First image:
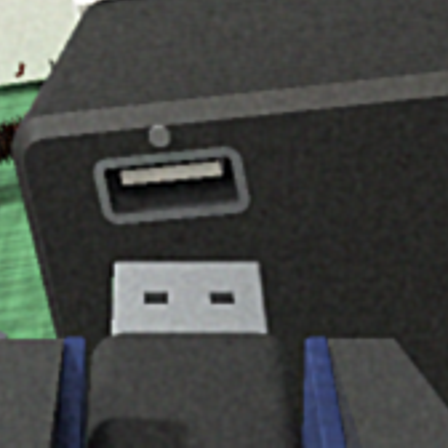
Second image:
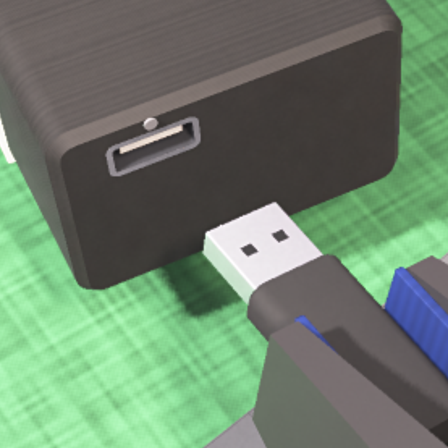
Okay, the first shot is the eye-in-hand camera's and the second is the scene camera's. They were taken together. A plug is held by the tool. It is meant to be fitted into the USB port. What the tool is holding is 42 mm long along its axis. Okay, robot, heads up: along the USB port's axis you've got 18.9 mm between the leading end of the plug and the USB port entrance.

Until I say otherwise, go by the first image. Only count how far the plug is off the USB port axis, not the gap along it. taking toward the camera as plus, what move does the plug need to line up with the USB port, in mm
-2.7 mm
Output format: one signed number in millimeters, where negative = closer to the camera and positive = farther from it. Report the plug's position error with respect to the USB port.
-2.7
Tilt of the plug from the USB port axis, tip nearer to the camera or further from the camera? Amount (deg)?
4° further
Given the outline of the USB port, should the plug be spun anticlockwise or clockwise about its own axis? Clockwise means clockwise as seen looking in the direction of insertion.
anticlockwise
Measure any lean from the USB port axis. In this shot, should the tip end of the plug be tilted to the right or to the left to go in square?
It should be tilted to the right.
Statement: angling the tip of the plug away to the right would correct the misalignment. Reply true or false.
true
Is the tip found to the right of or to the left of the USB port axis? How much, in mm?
4.0 mm right
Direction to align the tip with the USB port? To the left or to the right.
left
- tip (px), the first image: [186, 284]
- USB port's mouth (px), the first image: [171, 185]
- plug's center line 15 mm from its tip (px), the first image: [191, 393]
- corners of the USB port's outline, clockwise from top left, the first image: [102, 168], [230, 155], [240, 203], [113, 215]
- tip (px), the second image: [238, 226]
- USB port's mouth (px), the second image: [154, 146]
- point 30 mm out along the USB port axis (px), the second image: [241, 300]
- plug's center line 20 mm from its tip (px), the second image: [324, 323]
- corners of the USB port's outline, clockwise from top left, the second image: [111, 150], [192, 120], [195, 142], [116, 172]
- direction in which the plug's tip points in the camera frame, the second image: [-0.62, -0.68, 0.39]
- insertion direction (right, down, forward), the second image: [-0.46, -0.75, 0.46]
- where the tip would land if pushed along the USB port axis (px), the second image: [184, 132]
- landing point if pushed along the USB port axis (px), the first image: [219, 175]
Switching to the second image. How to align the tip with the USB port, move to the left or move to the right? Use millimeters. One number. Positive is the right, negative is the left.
-4.8
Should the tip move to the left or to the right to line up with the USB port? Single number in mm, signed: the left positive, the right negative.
+4.8
